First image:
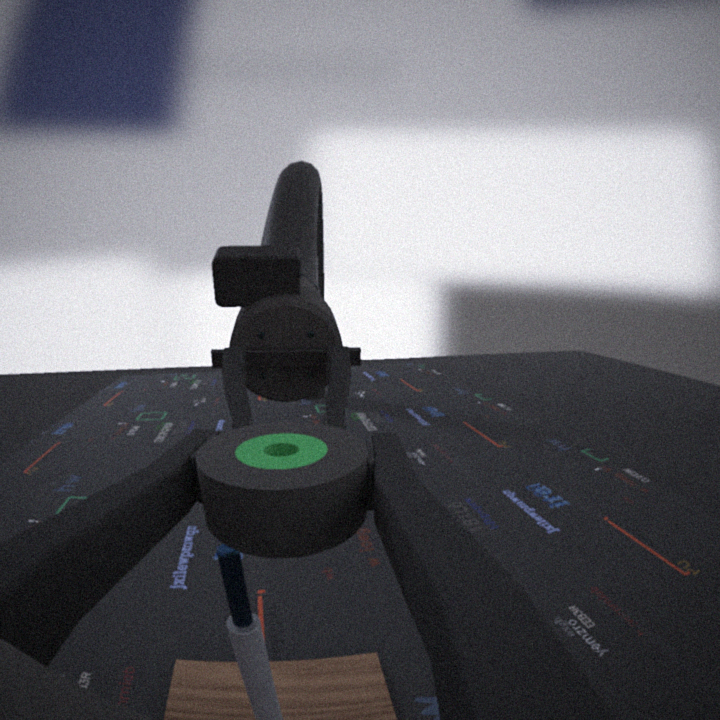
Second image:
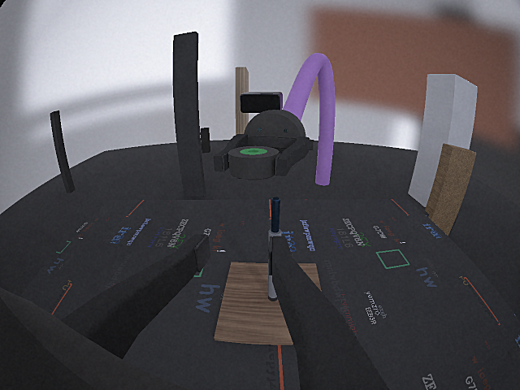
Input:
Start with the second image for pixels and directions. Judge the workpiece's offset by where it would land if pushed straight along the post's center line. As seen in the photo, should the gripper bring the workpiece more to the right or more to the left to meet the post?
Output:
It should bring it more to the right.

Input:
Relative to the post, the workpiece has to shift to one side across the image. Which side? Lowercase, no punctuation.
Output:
right

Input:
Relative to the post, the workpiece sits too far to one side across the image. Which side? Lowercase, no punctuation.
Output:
left

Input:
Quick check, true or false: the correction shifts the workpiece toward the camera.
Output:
True

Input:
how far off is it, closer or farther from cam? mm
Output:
farther, 13.4 mm
